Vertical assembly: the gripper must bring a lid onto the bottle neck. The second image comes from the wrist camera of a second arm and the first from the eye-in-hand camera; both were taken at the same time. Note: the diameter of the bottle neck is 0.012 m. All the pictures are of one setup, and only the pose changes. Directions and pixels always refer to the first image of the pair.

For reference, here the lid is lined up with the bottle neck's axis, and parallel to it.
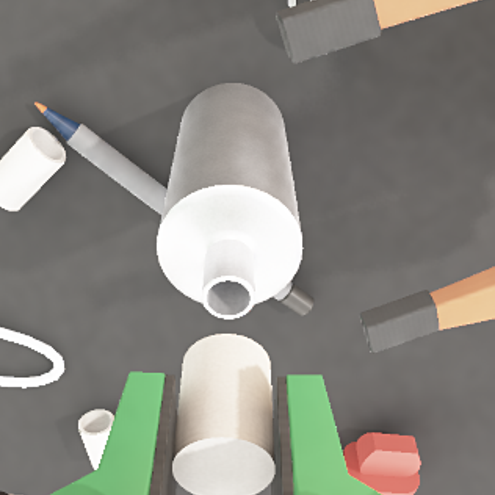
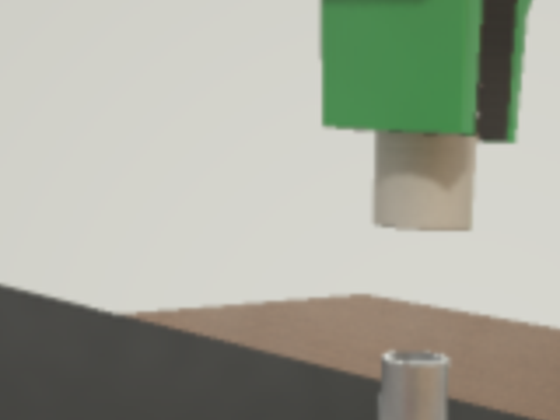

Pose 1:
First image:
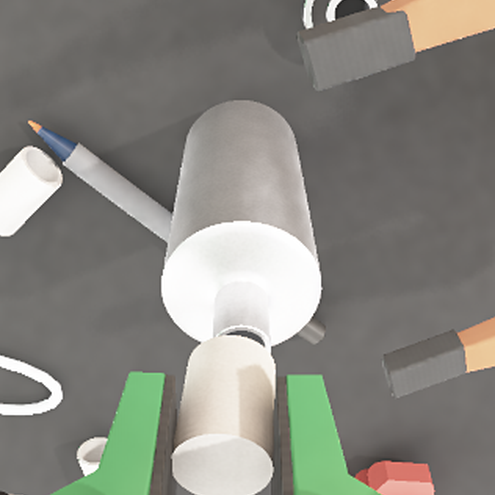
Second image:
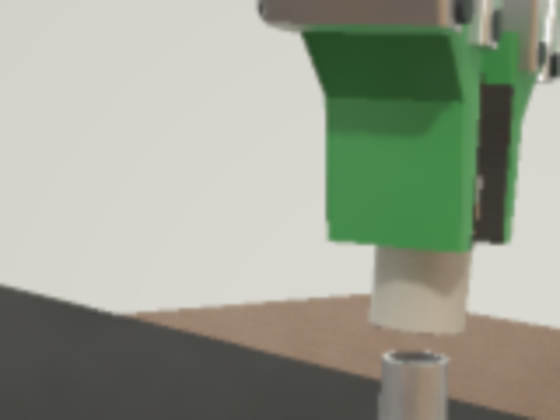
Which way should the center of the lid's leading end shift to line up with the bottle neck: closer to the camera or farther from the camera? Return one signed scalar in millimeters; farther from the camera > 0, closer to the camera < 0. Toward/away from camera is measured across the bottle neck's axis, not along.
-1
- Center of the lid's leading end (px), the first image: (231, 368)
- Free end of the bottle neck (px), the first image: (241, 349)

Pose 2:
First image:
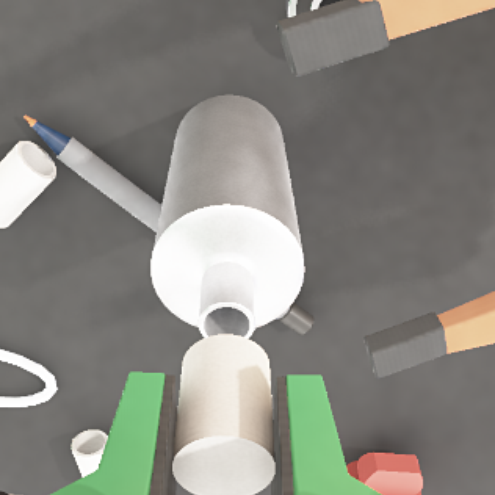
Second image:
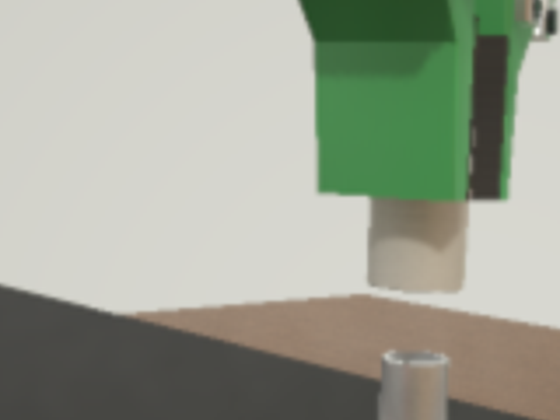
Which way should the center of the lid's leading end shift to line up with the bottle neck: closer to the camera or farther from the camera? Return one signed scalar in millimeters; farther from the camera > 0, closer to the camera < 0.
-1
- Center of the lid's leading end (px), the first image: (225, 367)
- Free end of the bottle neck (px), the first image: (226, 325)
